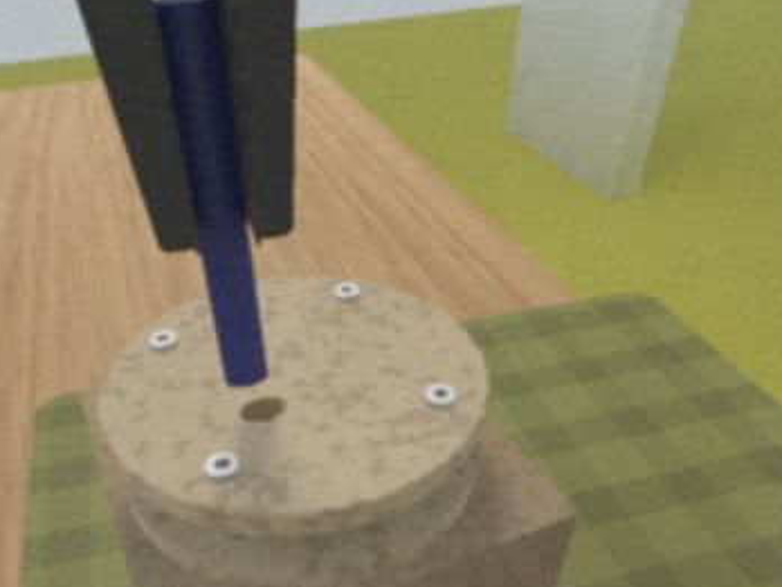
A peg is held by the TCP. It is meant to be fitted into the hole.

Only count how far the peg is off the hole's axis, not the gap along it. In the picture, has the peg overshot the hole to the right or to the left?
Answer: It has overshot to the left.
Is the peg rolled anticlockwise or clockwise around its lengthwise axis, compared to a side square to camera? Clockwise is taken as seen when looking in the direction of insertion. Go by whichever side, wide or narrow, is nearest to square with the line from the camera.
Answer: anticlockwise
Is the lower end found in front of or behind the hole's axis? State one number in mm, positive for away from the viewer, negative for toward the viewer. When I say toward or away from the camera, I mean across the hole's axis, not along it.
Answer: 1.0
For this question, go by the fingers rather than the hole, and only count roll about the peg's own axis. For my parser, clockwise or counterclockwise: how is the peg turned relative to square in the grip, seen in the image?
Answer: counterclockwise
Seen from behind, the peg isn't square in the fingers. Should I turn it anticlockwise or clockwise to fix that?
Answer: clockwise
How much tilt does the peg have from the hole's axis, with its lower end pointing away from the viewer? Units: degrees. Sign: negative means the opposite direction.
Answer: 0
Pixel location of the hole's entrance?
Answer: x=263, y=409
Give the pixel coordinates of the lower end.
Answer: x=246, y=377
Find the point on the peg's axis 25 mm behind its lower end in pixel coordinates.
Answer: x=223, y=238
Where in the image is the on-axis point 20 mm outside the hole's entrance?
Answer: x=249, y=309
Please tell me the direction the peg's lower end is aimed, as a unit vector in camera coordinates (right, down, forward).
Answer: [0.04, 0.72, 0.69]
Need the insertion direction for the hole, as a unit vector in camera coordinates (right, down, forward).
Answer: [0.03, 0.72, 0.69]
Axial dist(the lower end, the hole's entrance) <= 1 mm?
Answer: no
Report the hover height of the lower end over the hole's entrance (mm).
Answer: 6.5
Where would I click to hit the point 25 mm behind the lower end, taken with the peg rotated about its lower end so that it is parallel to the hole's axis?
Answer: x=224, y=237
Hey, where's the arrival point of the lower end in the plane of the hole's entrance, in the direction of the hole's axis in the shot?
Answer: x=251, y=407
